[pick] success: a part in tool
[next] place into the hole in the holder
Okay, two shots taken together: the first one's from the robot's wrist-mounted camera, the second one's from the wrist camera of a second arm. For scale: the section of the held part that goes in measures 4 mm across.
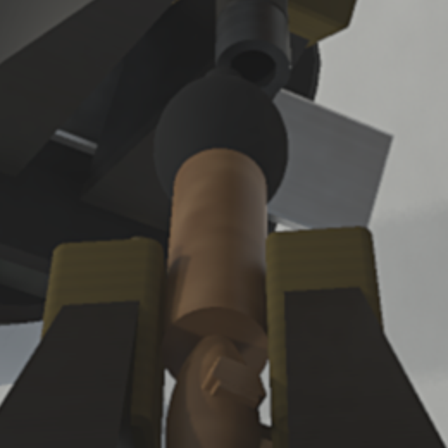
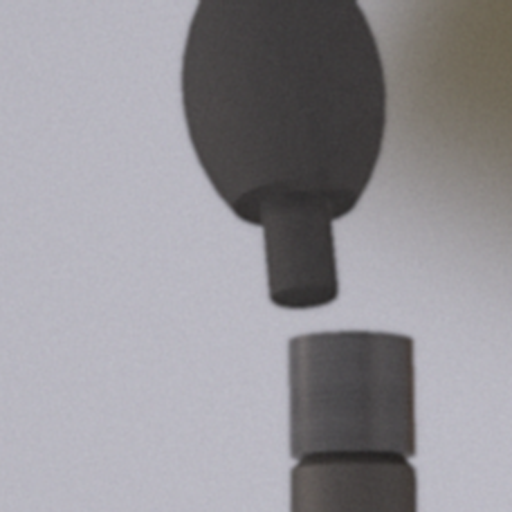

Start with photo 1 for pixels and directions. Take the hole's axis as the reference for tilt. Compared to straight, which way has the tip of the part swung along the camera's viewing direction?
Away from the camera

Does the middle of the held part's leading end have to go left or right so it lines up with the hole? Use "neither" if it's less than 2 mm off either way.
right

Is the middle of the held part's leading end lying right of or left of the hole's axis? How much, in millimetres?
left, 2.8 mm

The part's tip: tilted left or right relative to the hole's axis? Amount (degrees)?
0°
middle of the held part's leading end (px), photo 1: [223, 84]
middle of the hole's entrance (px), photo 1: [253, 70]
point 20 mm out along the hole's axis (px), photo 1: [255, 210]
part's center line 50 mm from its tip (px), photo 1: [213, 426]
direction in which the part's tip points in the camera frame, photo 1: [-0.07, -0.50, 0.86]
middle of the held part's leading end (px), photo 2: [304, 298]
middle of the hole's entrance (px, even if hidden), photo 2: [350, 341]
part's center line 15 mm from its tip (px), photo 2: [280, 51]
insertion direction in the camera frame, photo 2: [0.02, 1.00, -0.05]
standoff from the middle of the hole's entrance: 2.2 mm
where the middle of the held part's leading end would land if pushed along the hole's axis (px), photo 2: [305, 338]
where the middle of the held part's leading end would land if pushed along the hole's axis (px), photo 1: [223, 70]

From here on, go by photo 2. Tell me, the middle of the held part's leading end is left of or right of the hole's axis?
left
